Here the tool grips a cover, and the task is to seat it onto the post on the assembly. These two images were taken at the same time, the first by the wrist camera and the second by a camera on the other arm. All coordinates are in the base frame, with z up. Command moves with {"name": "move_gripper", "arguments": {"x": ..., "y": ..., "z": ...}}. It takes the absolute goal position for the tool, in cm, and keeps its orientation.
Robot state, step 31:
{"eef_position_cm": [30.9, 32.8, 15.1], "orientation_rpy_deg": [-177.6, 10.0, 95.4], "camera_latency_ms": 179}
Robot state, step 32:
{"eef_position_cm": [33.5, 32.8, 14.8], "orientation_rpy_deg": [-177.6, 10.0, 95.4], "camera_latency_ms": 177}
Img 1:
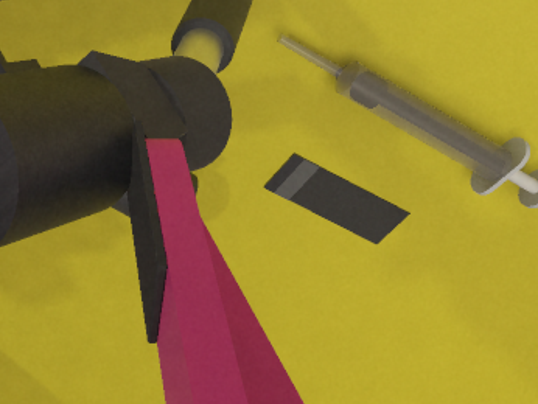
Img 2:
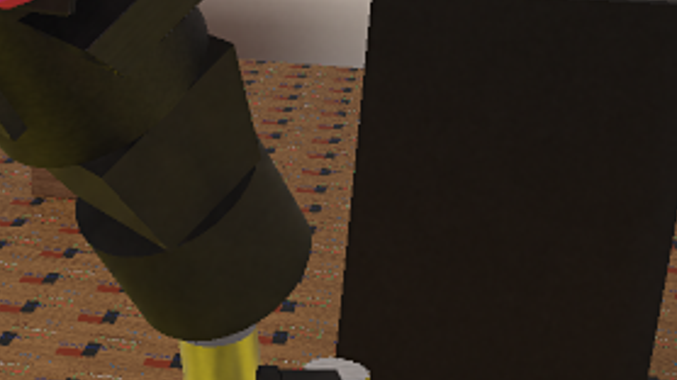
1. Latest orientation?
[-177.6, 10.0, 95.4]
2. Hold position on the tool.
{"name": "move_gripper", "arguments": {"x": 33.5, "y": 32.8, "z": 14.8}}
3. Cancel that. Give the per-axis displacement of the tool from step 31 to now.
[2.6, 0.0, -0.3]
